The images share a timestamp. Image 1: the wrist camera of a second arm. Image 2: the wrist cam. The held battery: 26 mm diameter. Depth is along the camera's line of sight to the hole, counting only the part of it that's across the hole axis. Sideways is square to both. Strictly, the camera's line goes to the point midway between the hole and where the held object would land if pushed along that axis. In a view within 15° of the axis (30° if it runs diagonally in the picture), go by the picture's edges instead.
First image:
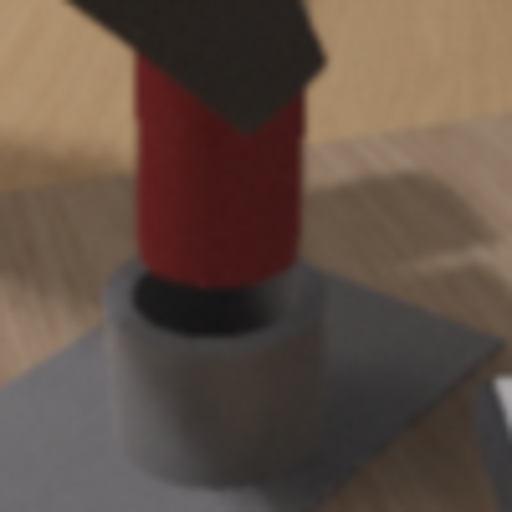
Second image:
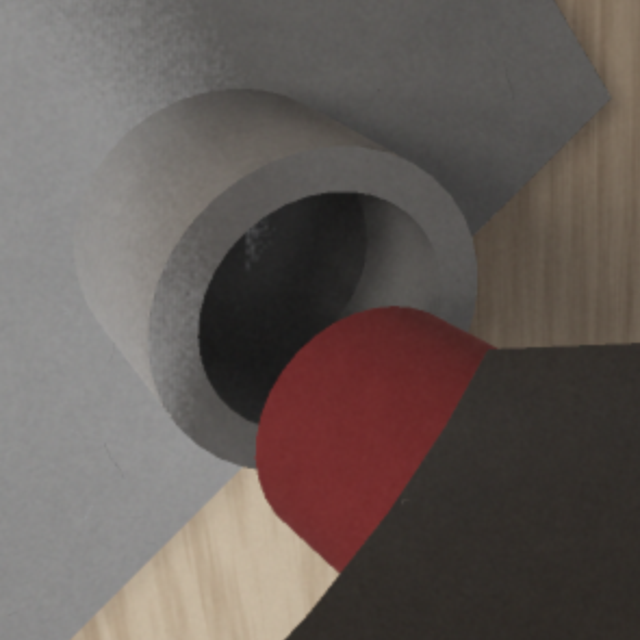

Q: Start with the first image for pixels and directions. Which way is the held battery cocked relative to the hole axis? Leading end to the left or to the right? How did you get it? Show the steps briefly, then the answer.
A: Leading end at (218, 252)
20 mm back along its center line: (220, 131)
If it were straight, that would be at (215, 136)
The difference has a component of 4.6 px to the right
At about 6.63 px/mm, that's 4.6 / 6.63 = 0.7 mm
Its tail end leans asin(0.7 / 20) = 2° that way, so its leading end points to the left
Answer: left

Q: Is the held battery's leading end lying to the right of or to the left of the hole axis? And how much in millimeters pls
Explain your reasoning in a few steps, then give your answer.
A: Leading end at (218, 252), hole at (214, 292)
Gap along the axis ≈ 12.2 mm
Pushed straight in, it lands at (219, 316)
Its miss has a component of 4.8 px to the right
Scale that way ≈ 5.97 px/mm
Offset = 4.8 / 5.97 = 0.8 mm
Answer: right, 0.8 mm

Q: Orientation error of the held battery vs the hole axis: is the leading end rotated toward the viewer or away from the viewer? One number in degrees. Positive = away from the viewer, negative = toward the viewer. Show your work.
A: If it were straight, the held battery would be seen about 60° from end-on
It's seen about 65° from end-on
Its tail end leans 65 - 60 = 5° away from the viewer, so its leading end points toward the viewer
Answer: -5

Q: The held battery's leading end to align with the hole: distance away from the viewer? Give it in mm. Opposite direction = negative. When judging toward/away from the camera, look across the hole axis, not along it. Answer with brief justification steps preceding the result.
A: The first image: leading end at (218, 252), hole at (214, 292)
The second image: leading end at (373, 424), hole at (328, 314)
Let g be the gap along the axis, d the offset away from the first image's camera, and s the offset to the right in the first image
s ≈ 0.8 mm
In the first image it looks 6.4 mm out along the axis: 0.85 g + 0.53 d = 6.4
In the second image it looks 11.1 mm out along the axis: 0.55 g - 0.5 d + 0.67 s = 11.1
Solving: g = 12.3 mm, d = -7.6 mm
Answer: 7.6
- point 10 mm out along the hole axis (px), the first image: (213, 240)
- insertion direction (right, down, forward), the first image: [0.05, 0.80, 0.60]
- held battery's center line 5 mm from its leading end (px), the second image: (398, 441)
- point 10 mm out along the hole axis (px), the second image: (369, 349)
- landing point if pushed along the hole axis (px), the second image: (323, 377)
